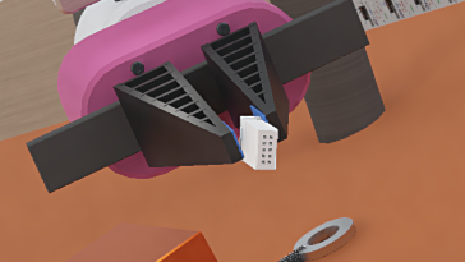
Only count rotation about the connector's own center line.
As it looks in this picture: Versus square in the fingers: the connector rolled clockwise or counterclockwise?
clockwise
